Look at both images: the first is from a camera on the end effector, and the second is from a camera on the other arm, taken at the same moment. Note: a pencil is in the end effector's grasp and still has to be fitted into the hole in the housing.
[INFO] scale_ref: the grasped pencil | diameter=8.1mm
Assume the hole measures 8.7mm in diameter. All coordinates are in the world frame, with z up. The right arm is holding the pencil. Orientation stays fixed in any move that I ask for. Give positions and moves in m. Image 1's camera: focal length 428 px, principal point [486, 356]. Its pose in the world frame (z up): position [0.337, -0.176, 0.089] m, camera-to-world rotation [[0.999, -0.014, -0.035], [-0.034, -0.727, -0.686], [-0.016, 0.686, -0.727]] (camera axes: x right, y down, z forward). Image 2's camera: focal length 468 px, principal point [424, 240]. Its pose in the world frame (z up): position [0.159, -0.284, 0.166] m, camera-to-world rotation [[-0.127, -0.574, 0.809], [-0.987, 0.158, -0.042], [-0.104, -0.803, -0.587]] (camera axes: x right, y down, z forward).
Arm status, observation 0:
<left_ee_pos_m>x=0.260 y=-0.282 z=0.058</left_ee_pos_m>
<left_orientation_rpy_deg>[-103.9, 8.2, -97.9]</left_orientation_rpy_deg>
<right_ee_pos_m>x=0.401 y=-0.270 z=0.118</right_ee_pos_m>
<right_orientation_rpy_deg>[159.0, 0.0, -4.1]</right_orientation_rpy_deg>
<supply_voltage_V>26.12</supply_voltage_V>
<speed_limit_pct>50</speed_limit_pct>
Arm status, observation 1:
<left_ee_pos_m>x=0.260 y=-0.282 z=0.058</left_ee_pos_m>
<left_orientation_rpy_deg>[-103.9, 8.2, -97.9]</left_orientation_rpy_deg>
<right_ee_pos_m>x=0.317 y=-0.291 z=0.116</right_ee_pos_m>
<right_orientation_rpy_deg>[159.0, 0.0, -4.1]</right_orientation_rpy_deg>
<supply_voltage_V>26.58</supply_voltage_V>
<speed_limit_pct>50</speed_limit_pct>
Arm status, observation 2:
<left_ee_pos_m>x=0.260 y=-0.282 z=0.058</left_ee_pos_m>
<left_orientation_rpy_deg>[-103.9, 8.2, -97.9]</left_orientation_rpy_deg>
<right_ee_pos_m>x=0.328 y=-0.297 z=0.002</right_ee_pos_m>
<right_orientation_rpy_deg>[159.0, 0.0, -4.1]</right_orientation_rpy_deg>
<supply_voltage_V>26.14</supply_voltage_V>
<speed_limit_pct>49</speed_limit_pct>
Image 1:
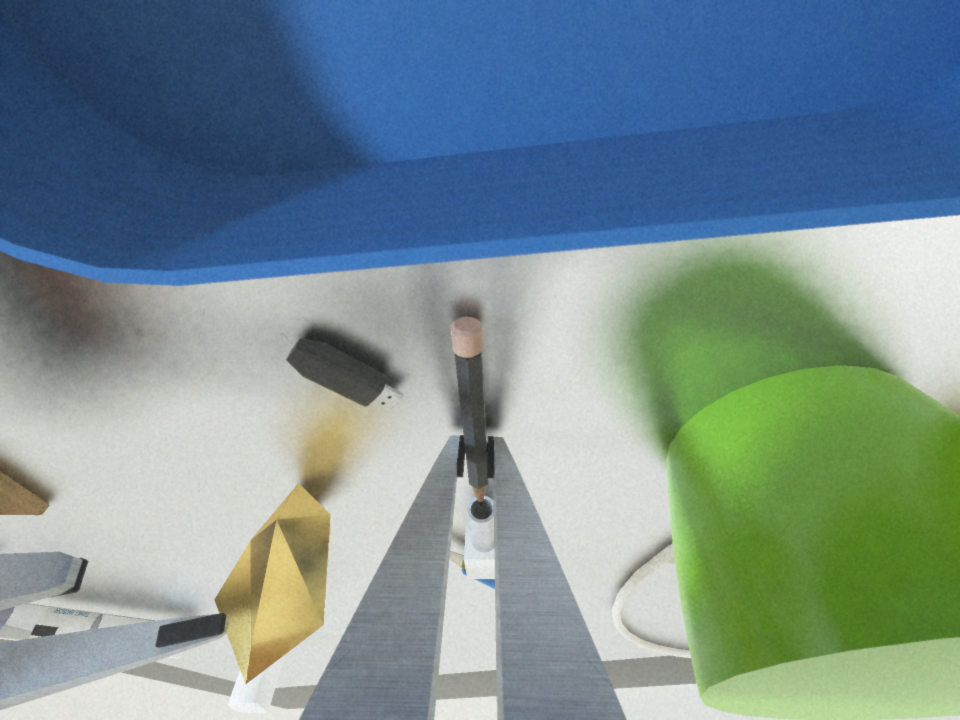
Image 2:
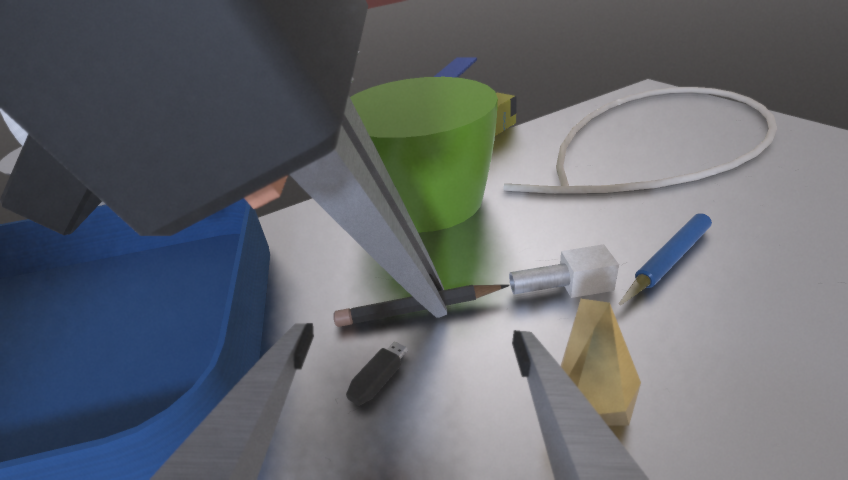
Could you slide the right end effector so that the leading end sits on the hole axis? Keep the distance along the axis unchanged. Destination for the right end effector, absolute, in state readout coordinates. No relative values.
x=0.328 y=-0.297 z=0.003
